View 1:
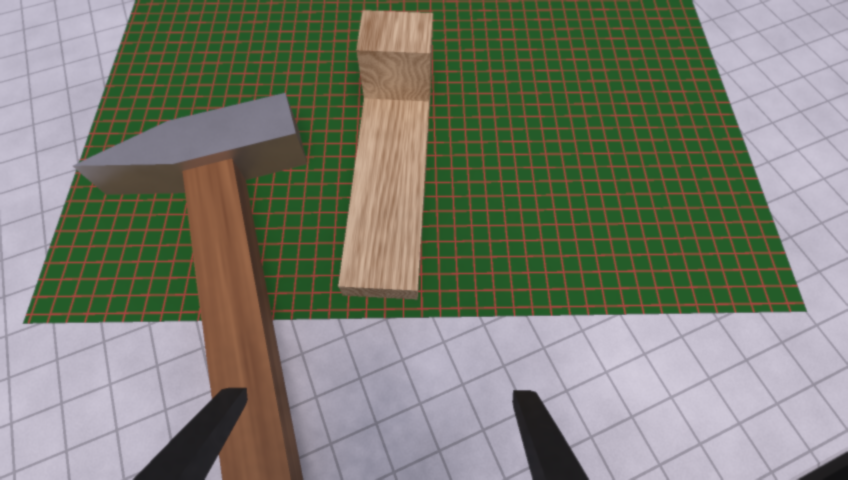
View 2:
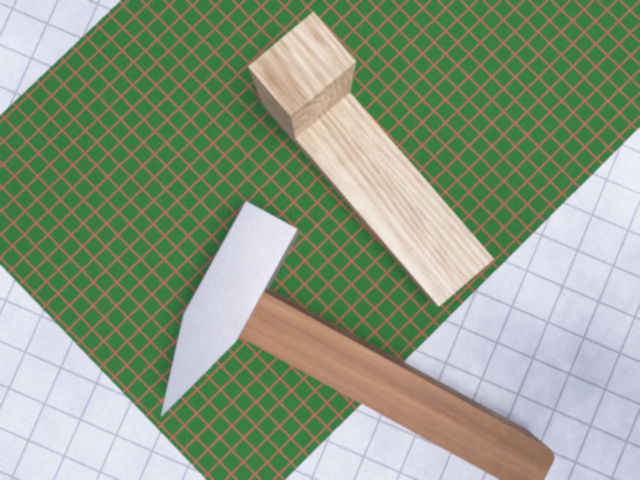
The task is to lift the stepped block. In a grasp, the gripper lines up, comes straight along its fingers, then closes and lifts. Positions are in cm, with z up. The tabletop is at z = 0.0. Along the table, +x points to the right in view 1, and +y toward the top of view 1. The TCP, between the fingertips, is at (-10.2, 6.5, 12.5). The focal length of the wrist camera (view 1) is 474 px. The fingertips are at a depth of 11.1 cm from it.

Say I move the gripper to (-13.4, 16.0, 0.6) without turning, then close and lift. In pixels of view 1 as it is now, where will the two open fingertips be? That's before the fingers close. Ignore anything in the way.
(287, 239) and (401, 240)

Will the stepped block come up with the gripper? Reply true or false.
false

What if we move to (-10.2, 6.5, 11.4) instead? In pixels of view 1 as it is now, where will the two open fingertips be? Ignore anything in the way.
(261, 399) and (505, 401)
